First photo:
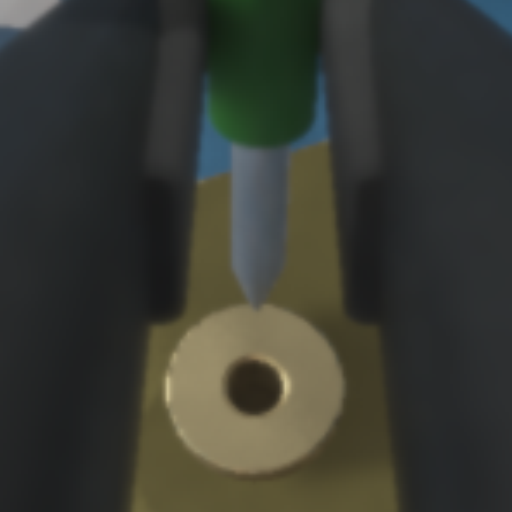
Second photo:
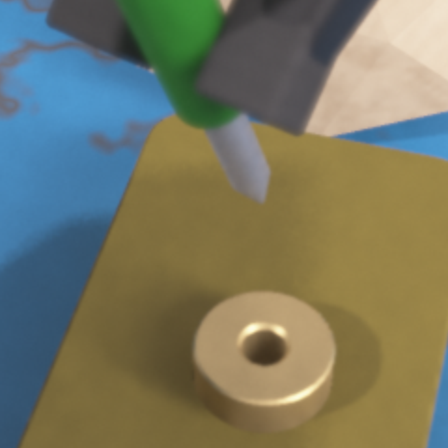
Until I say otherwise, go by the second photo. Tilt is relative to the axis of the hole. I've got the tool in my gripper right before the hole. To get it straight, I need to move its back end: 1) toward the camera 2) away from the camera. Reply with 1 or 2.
2
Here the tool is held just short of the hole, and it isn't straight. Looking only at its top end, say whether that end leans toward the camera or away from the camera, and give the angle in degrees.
Toward the camera, 18°
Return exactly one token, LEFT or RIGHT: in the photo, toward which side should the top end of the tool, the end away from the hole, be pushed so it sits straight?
RIGHT
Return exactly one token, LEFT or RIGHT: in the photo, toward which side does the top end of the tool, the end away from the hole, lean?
LEFT
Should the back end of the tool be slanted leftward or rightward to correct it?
It should be slanted rightward.
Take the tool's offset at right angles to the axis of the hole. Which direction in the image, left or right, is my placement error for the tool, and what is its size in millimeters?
Left, 1.4 mm
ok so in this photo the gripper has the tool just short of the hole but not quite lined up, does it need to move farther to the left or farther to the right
farther to the right
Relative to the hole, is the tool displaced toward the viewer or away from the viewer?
Toward the viewer
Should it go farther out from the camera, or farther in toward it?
Farther out from the camera, 1.0 mm.
